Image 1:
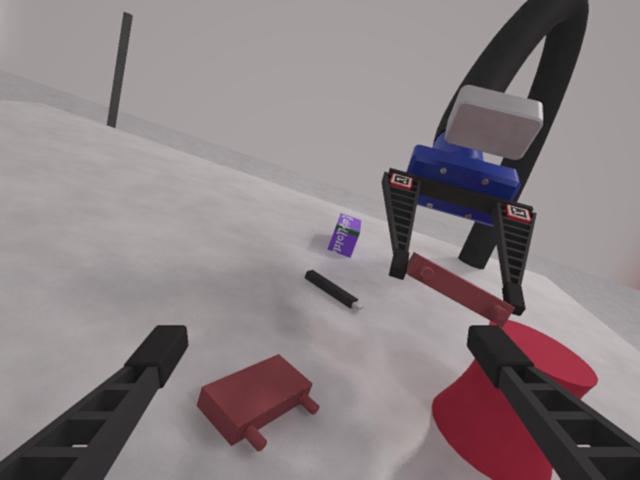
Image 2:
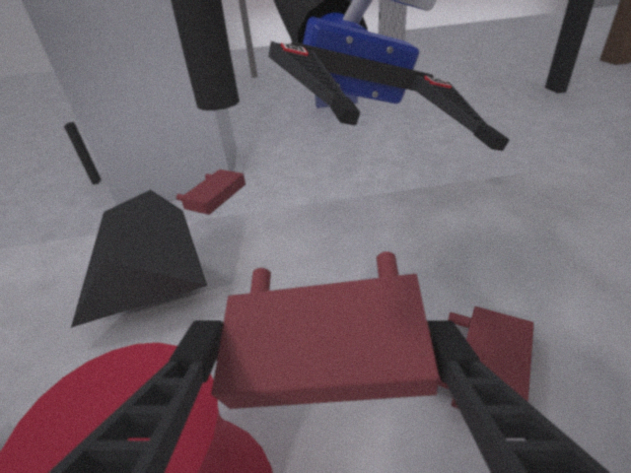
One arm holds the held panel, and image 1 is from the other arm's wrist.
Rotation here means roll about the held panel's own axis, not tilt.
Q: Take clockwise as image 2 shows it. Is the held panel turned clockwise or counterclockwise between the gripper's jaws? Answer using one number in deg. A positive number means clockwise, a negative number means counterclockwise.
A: -12
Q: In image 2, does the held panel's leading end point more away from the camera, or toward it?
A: Away
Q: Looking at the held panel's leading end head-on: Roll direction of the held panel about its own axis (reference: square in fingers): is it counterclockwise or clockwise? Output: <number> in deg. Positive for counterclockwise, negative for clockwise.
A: -12
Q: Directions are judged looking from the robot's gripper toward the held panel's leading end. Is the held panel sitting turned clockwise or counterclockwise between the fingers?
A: Counterclockwise
